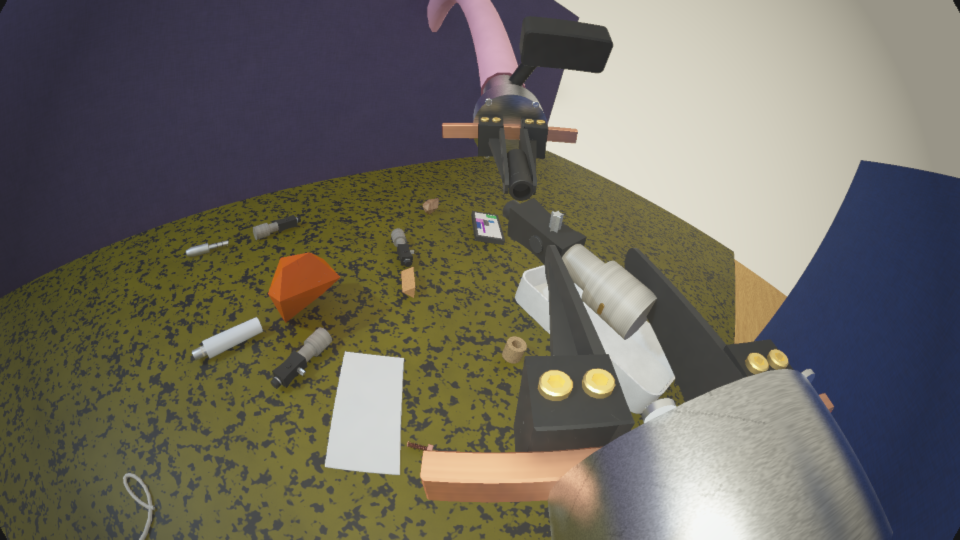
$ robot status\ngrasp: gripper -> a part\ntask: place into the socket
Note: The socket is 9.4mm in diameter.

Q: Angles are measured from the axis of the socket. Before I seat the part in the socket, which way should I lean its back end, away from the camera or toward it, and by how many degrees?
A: Toward the camera, by 8 degrees.
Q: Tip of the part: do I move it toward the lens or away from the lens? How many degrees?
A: Away from the lens, 8°
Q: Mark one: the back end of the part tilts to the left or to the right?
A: right
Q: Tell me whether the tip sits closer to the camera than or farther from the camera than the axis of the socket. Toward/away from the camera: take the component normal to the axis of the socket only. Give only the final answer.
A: Closer
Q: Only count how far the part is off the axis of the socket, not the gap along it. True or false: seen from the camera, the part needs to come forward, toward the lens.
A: False
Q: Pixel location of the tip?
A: (510, 208)
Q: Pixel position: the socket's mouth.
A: (521, 191)
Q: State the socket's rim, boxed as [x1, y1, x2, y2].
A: [512, 183, 530, 198]
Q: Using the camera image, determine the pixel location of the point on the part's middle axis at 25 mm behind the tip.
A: (549, 240)
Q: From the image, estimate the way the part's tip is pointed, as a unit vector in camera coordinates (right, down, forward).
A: [-0.56, -0.59, 0.58]
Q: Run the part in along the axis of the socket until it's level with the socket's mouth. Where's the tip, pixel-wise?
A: (506, 173)
